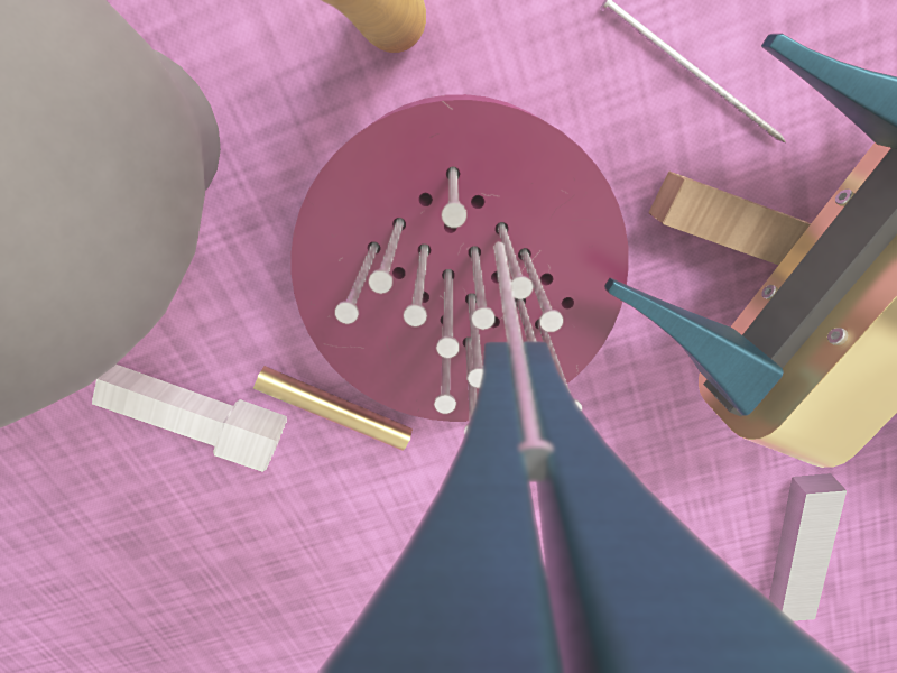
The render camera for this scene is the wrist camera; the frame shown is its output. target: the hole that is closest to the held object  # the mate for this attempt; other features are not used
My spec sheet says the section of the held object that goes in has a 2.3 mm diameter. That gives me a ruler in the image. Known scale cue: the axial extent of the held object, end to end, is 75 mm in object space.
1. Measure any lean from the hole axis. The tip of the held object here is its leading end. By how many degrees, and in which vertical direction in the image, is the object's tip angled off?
2° up
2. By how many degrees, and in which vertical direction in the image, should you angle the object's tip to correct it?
2° down
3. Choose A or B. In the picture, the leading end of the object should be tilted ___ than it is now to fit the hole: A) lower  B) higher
A
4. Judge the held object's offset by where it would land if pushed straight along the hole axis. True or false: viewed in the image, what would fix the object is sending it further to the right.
False
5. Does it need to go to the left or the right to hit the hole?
left
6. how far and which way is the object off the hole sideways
2.9 mm right
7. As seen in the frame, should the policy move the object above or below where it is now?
Above
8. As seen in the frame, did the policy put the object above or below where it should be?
Below
